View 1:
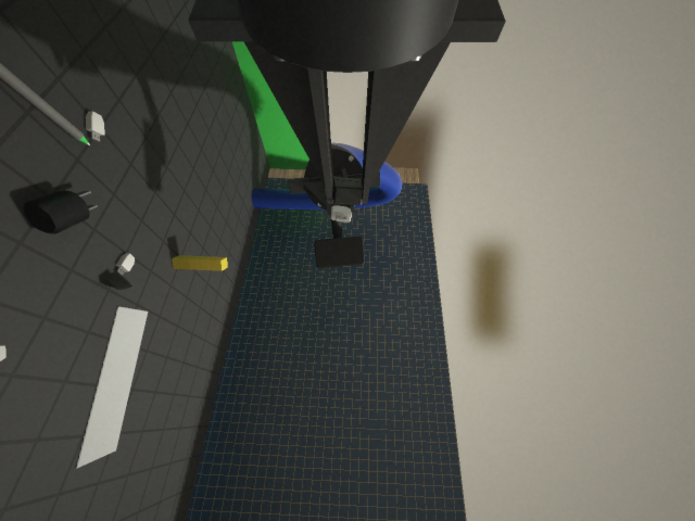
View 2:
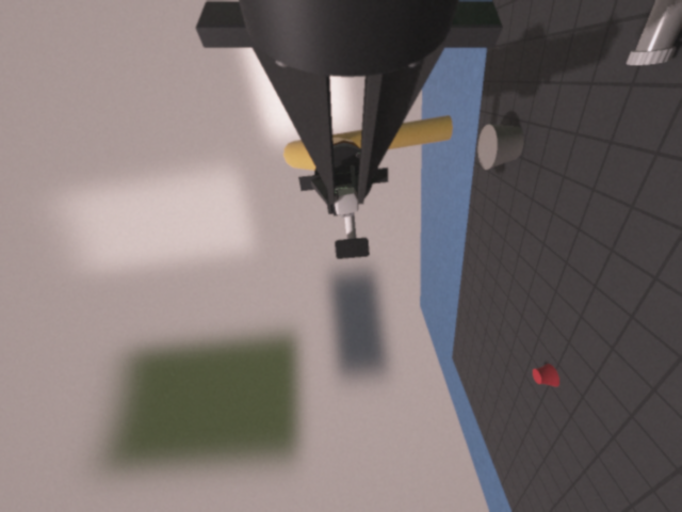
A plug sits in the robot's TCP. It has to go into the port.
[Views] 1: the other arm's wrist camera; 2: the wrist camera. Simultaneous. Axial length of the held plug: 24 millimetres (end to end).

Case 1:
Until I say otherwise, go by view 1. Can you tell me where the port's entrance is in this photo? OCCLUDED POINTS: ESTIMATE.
[345, 185]
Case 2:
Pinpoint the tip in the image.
[341, 220]
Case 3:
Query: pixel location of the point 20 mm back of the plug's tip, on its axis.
[340, 210]
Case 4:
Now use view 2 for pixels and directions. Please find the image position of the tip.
[347, 215]
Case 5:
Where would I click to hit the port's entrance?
[341, 190]
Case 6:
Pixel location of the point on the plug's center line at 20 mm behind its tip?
[346, 196]
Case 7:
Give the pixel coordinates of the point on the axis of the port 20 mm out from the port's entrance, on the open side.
[340, 169]
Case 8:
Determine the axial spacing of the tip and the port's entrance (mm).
4.7 mm
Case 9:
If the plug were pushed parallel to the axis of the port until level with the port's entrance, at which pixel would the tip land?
[347, 219]
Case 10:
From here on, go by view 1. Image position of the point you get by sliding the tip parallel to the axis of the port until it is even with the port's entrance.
[342, 222]
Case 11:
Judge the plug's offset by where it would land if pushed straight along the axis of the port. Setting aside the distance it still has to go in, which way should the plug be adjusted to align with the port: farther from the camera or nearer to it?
Nearer
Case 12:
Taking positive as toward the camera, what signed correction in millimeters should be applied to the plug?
+22.9 mm
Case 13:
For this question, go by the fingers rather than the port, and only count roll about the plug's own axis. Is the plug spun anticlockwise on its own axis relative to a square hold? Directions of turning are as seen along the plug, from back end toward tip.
yes
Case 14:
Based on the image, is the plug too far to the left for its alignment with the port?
Yes
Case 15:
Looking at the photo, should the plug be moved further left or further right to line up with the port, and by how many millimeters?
Further right, 7.1 mm
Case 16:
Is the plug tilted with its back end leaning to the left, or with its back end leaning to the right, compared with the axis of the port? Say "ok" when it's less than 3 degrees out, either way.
ok
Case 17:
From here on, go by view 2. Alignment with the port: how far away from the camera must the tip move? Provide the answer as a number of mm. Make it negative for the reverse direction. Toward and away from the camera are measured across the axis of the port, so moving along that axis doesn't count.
+23.7
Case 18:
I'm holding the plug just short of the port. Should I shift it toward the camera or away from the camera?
I should shift it away from the camera.
